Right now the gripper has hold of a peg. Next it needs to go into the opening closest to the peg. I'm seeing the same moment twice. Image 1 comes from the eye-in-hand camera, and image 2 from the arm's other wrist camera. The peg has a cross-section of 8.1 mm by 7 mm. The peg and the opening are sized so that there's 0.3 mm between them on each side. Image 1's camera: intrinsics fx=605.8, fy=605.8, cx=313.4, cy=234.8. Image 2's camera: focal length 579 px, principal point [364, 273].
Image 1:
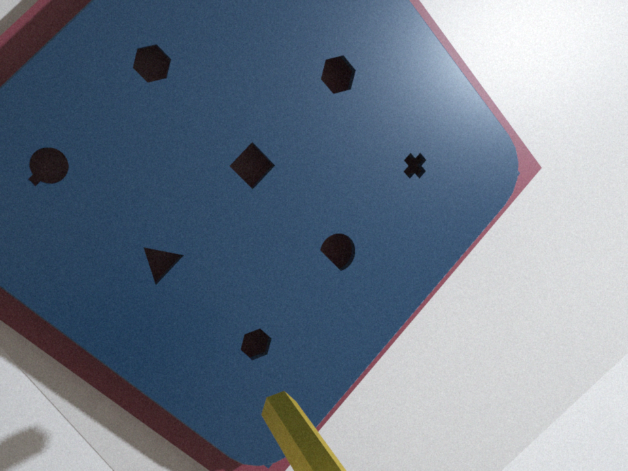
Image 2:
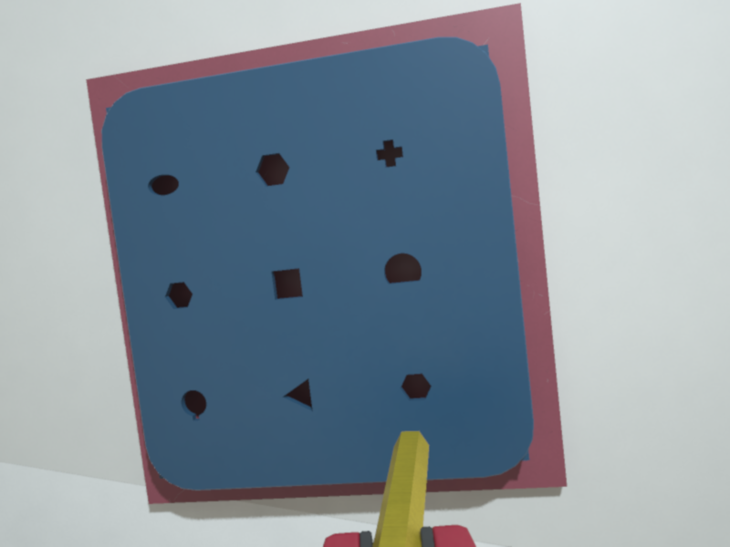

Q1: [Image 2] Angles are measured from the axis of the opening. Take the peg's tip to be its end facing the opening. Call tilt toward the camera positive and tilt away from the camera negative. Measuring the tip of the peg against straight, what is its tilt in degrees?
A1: +2°
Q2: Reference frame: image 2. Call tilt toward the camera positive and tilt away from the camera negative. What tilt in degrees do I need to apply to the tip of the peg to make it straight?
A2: -2°
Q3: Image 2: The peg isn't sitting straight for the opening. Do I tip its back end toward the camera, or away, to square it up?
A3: Toward
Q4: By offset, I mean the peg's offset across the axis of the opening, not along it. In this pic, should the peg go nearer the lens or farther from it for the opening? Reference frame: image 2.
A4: Nearer
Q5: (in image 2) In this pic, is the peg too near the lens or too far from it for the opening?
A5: Too far
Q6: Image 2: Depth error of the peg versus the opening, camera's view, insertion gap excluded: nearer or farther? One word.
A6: farther
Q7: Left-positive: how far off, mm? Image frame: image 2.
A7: -2.2 mm
